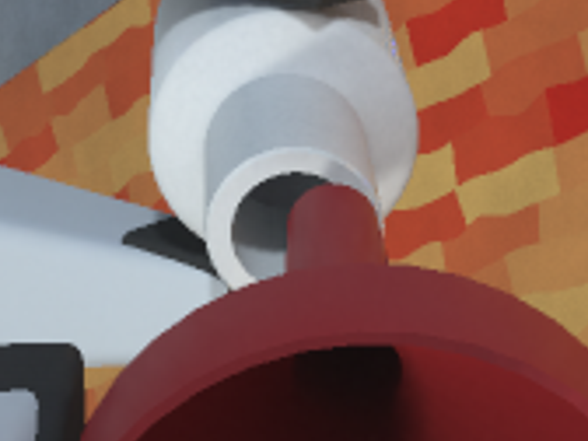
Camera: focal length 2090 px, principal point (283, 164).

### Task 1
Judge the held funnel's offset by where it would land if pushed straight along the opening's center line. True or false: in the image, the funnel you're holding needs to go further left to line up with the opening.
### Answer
True

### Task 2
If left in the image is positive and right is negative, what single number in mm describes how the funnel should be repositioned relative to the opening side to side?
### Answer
+3.5 mm

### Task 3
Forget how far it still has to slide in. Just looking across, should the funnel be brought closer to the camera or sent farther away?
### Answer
farther away

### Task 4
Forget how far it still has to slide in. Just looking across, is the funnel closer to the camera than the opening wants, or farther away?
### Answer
closer

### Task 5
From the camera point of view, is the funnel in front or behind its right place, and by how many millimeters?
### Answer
In front, 2.3 mm

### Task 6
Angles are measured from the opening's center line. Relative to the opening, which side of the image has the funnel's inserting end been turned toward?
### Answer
Right
